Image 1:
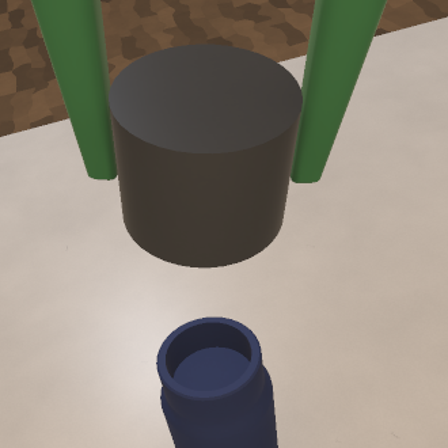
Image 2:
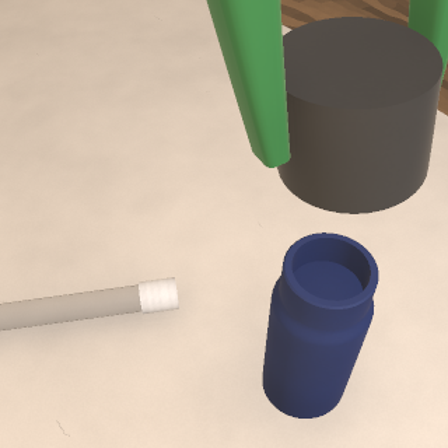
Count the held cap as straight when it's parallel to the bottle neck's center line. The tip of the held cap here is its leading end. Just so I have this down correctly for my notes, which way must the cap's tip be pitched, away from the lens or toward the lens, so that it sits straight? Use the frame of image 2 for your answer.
Toward
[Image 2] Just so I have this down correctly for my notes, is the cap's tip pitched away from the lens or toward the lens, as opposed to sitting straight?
Away
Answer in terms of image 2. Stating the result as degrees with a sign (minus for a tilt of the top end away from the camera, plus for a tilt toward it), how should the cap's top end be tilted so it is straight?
-4°
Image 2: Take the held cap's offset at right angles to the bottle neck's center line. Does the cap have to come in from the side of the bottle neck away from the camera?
No
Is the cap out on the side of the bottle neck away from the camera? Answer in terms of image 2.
No
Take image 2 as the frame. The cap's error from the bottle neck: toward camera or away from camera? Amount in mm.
Toward camera, 5.5 mm.
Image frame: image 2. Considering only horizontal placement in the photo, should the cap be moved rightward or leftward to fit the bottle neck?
It should be moved rightward.
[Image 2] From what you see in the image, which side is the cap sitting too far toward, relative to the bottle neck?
The left
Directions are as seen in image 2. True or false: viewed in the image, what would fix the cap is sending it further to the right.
True
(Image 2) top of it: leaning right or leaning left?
left
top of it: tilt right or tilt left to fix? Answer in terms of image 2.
right
